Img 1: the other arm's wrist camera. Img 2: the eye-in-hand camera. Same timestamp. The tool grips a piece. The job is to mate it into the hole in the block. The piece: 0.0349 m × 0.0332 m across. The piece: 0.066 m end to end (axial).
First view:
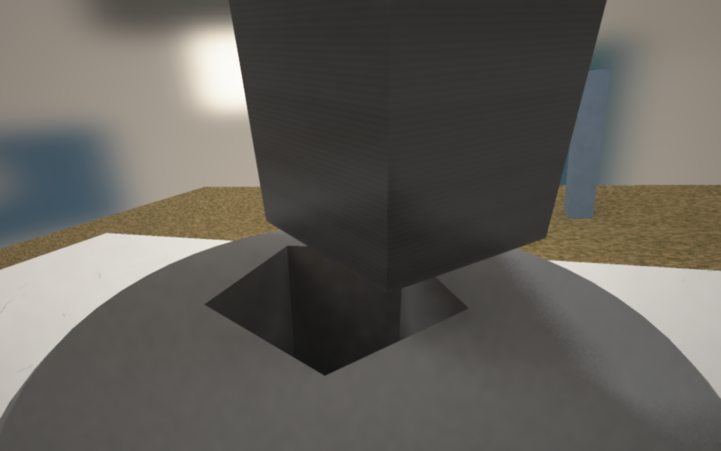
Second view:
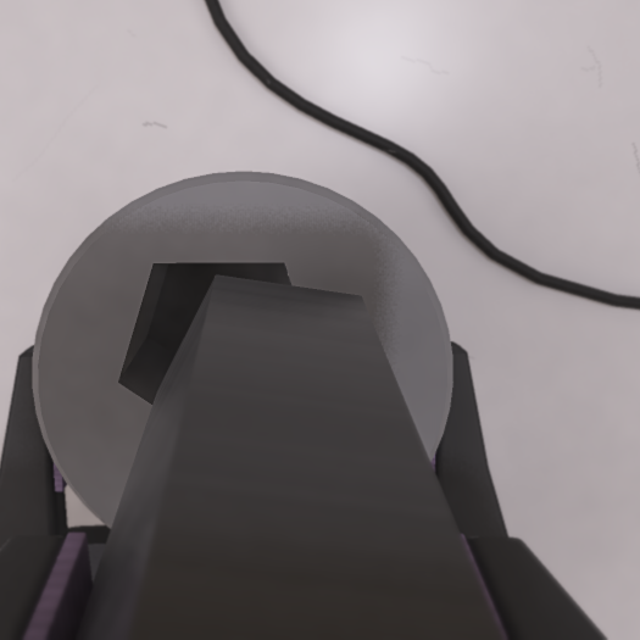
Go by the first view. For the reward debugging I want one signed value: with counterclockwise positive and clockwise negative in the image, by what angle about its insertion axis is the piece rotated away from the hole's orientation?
-9°
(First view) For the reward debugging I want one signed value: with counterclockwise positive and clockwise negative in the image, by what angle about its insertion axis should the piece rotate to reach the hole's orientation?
9°
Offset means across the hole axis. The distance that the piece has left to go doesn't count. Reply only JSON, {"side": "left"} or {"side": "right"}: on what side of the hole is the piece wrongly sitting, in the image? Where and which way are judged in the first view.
{"side": "right"}
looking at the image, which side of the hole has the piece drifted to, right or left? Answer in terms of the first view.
right
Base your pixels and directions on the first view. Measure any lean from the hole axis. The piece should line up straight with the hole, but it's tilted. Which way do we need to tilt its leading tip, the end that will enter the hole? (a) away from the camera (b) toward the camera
b
